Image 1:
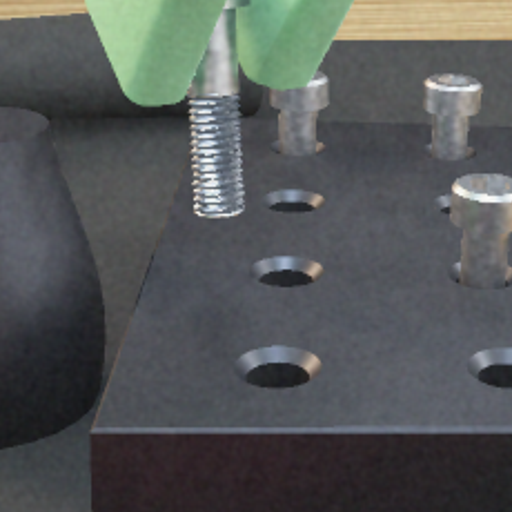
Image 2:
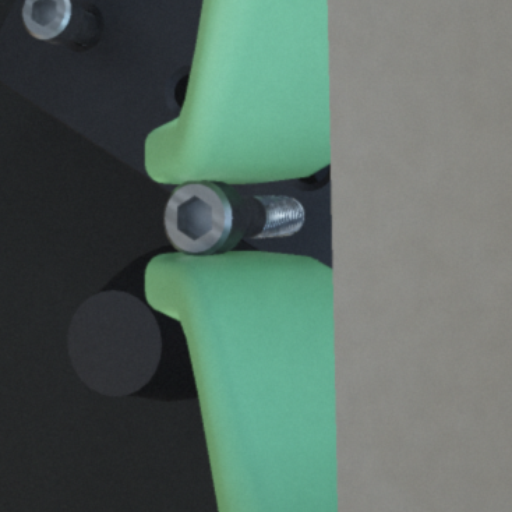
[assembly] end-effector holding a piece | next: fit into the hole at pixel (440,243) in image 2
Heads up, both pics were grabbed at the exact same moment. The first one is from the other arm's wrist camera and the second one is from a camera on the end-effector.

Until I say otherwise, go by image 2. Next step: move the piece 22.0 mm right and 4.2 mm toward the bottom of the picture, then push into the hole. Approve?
Not yet. Swing the piece's tail end 7 degrees right, pivoting on its tip. Then make that move, and guide it straight in.
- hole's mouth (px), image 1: [278, 366]
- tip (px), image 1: [219, 212]
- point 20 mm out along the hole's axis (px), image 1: [281, 187]
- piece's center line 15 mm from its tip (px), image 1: [213, 87]
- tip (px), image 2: [287, 216]
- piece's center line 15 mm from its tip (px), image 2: [245, 217]
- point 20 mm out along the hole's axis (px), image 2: [427, 249]
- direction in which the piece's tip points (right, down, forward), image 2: [0.40, 0.06, 0.92]
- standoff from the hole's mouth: 9.0 mm
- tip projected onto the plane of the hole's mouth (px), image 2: [302, 215]
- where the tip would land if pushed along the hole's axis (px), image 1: [219, 282]
